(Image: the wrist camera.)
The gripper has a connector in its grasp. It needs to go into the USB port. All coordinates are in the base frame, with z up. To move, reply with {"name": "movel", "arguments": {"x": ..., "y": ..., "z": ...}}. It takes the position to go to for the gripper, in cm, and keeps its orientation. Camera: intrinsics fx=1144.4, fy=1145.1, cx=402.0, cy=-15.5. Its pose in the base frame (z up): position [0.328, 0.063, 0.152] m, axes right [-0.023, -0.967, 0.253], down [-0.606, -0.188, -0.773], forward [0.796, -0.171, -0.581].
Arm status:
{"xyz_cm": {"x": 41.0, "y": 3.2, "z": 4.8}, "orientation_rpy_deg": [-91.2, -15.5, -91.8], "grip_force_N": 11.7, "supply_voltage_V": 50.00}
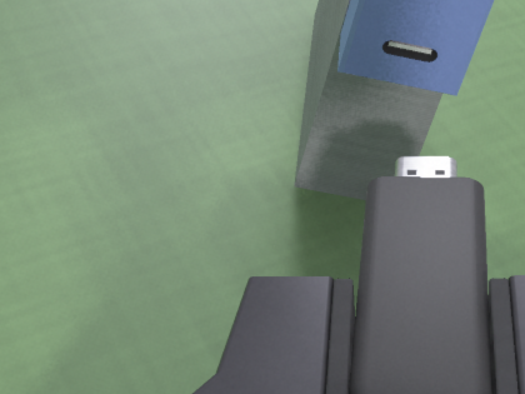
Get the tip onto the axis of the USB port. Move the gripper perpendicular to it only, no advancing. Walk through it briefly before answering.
Now at {"x": 41.0, "y": 3.2, "z": 4.8}
Move by {"x": 0.0, "y": 0.2, "z": -0.1}
x: 41.0 + 0.0 = 41.0
y: 3.2 + 0.2 = 3.4
z: 4.8 - 0.1 = 4.7
Answer: {"name": "movel", "arguments": {"x": 41.0, "y": 3.4, "z": 4.7}}
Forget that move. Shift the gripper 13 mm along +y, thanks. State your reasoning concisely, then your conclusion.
Now at {"x": 41.0, "y": 3.2, "z": 4.8}
Move by {"x": 0.0, "y": 1.3, "z": 0.0}
x: 41.0 + 0.0 = 41.0
y: 3.2 + 1.3 = 4.5
z: 4.8 + 0.0 = 4.8
Answer: {"name": "movel", "arguments": {"x": 41.0, "y": 4.5, "z": 4.8}}
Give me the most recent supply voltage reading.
50.00 V
